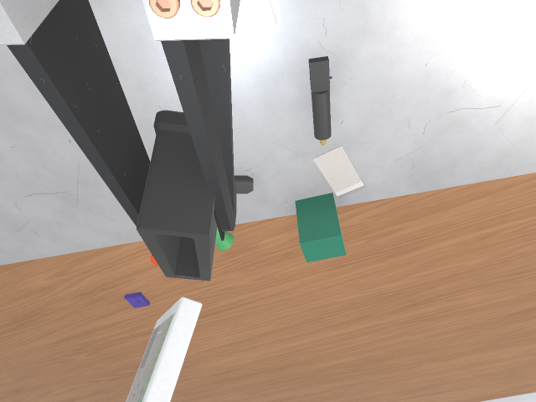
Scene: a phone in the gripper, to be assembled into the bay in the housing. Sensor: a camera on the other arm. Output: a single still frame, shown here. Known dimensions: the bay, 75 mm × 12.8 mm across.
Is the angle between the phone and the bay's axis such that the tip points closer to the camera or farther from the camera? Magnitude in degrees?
farther, 4.6 deg

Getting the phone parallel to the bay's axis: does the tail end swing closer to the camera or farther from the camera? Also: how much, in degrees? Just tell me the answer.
farther, 4.6 deg

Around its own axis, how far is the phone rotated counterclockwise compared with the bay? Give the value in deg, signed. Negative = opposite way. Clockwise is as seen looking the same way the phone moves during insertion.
-13.3

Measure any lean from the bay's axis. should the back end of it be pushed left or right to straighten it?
right

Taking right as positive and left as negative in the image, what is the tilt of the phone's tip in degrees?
11.6°
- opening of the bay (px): x=182, y=261
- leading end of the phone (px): x=175, y=313
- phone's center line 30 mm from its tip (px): x=146, y=394
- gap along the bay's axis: 21.3 mm
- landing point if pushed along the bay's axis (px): x=183, y=261
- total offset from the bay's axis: 0.8 mm
